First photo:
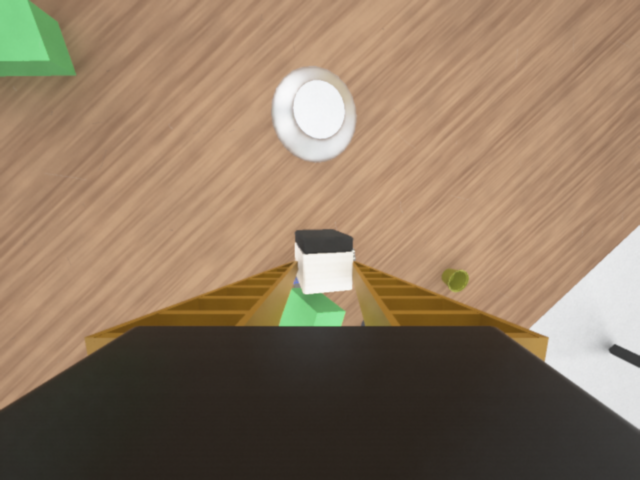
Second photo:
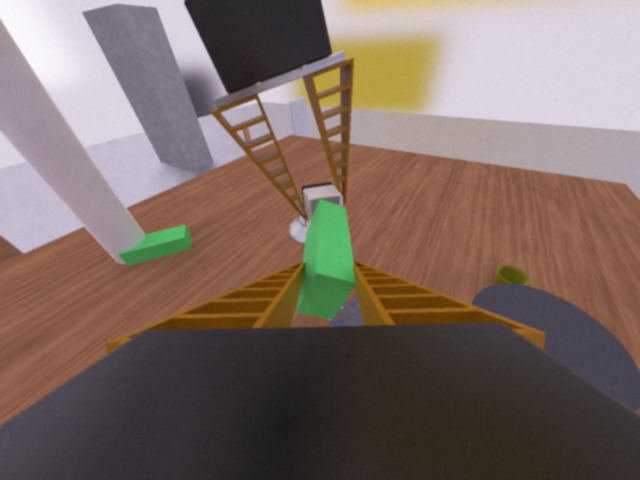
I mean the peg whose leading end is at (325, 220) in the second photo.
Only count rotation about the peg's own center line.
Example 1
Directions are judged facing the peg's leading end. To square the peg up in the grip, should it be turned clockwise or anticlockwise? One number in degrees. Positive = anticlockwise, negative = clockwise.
-22
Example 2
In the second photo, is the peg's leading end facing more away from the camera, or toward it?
Away
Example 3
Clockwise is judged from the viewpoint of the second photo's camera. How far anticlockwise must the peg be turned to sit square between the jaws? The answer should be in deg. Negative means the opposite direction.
22
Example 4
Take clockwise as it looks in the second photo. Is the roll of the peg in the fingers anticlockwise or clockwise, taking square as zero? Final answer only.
Clockwise
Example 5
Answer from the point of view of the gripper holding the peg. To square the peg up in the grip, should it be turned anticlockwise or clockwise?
Anticlockwise
